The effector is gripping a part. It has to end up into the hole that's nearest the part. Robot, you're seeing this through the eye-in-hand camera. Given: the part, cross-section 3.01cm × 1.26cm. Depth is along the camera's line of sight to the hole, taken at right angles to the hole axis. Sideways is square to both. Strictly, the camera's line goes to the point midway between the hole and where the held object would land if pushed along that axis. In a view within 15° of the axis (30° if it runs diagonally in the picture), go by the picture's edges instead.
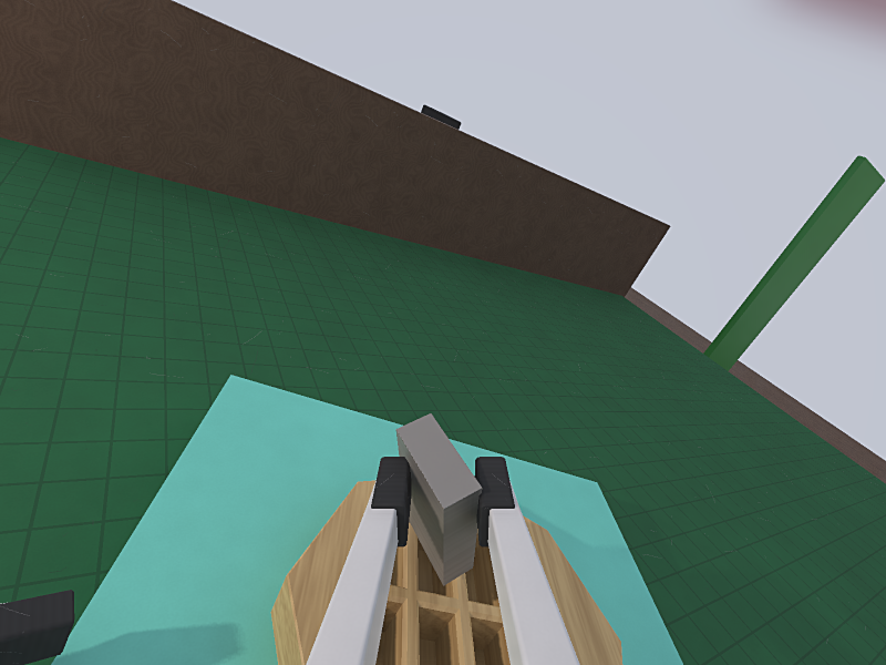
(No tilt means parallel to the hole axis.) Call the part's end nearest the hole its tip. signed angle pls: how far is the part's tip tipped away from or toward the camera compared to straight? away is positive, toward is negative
+26°
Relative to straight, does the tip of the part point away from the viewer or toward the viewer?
away
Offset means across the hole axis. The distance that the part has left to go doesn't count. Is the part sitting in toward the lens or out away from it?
in
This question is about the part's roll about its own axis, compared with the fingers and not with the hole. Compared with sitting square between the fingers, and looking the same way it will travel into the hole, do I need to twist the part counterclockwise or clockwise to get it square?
clockwise
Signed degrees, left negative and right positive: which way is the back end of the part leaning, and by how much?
-13°
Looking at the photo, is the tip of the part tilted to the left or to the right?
To the right.
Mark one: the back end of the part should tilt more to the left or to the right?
right
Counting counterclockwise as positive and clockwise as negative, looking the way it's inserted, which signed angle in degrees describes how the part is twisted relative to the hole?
29°
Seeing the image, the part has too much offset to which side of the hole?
The left
